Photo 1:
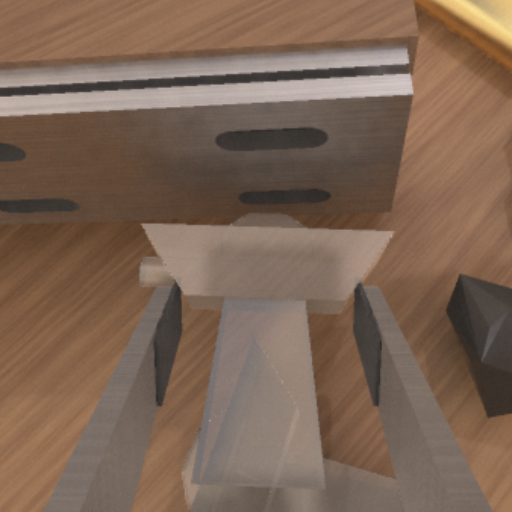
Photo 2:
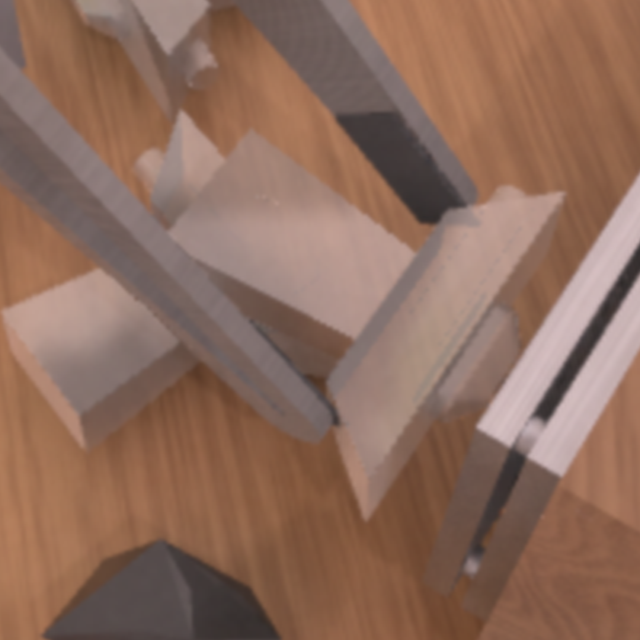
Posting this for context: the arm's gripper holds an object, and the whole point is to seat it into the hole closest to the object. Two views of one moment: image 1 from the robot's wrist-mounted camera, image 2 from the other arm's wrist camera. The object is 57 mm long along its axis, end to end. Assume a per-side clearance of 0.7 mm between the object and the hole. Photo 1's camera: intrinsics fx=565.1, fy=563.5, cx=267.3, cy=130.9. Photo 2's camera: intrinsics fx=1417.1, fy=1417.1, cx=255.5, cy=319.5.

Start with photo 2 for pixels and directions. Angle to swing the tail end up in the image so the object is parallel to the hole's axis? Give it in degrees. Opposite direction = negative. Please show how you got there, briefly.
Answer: Tip at (503, 380)
50 mm back along its center line: (246, 227)
If it were straight, that would be at (242, 232)
The difference has a component of 5.7 px up in the image
At about 5.95 px/mm, that's 5.7 / 5.95 = 1.0 mm
Its tail end leans asin(1.0 / 50) = 1° that way, so its tip points down in the image
=> -1

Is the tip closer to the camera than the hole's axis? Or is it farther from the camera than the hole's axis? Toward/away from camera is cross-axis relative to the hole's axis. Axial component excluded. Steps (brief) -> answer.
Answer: Photo 2: tip at (503, 380), hole at (519, 414)
Photo 1: tip at (268, 216), hole at (283, 197)
Let g be the gap along the axis, d the offset away from photo 2's camera, and s the offset downward in photo 2
s ≈ -3.4 mm
In photo 2 it looks 4.8 mm out along the axis: 1.0 g - 0.07 d = 4.8
In photo 1 it looks 4.8 mm out along the axis: 0.91 g + 0.37 d + 0.16 s = 4.8
Solving: g = 5.0 mm, d = 2.3 mm
=> farther

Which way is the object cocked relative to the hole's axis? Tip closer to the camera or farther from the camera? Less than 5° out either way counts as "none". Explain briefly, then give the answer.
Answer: Tip at (503, 380)
50 mm back along its center line: (246, 227)
If it were straight, that would be at (242, 232)
The difference has a component of 0.9 px farther from the camera
At about 1.77 px/mm, that's 0.9 / 1.77 = 0.5 mm
Its tail end leans asin(0.5 / 50) = 1° that way, so its tip points closer to the camera
=> none

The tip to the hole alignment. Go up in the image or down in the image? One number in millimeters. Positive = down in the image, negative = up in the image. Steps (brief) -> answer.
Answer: Tip at (503, 380), hole at (519, 414)
Gap along the axis ≈ 5.0 mm
Pushed straight in, it lands at (531, 395)
Its miss has a component of 21.8 px up in the image
Scale that way ≈ 6.36 px/mm
Offset = 21.8 / 6.36 = 3.4 mm
=> 3.4

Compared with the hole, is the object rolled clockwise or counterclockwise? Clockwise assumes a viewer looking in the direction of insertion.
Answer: clockwise

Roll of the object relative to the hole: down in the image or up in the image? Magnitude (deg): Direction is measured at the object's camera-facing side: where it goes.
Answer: down, 7°
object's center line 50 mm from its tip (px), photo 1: (260, 443)
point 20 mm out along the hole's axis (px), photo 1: (284, 274)
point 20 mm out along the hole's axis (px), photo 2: (409, 351)
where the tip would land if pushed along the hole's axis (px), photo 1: (268, 198)
